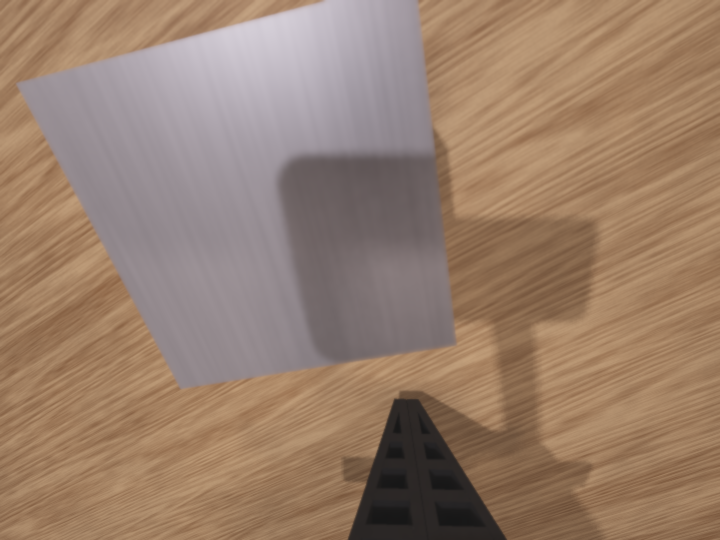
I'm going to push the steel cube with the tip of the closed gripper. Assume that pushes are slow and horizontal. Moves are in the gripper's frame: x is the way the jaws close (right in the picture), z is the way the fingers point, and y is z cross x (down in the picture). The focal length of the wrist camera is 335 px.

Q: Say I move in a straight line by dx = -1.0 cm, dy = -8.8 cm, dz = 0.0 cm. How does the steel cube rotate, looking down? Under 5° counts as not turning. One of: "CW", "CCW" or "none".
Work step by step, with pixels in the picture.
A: The push goes from (404, 415) to (391, 194).
In the picture, it goes mostly up.
The center of mass is at (299, 198). Projected to the push's height, it's at (311, 185).
The push's line passes right of the center of mass.
Pushing up, right of the center of mass, turns it counterclockwise.
Answer: CCW

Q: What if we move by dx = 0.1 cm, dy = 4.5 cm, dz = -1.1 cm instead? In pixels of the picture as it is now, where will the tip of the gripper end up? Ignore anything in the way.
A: (404, 513)
